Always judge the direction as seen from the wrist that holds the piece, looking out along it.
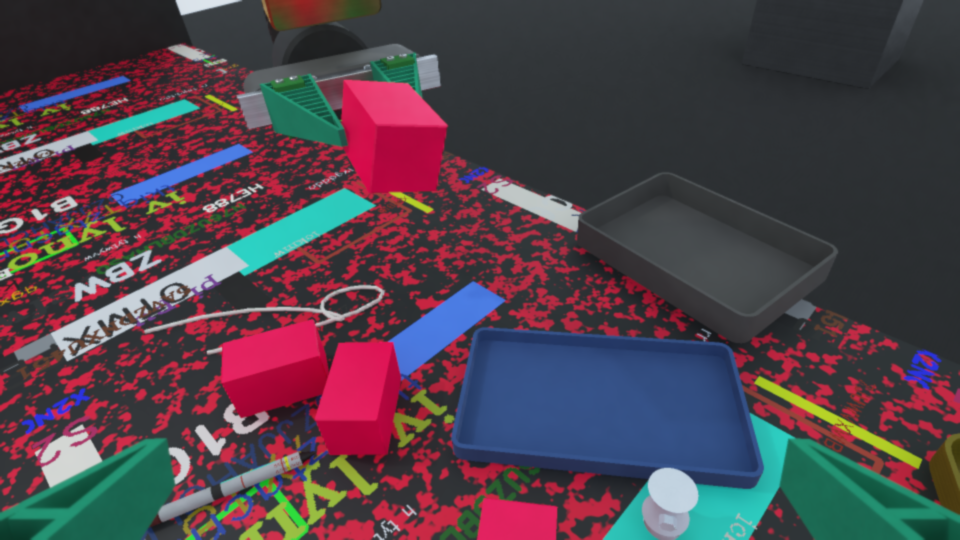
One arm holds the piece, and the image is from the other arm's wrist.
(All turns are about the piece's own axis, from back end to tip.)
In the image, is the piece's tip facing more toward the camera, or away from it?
toward
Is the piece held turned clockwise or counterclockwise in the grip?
counterclockwise
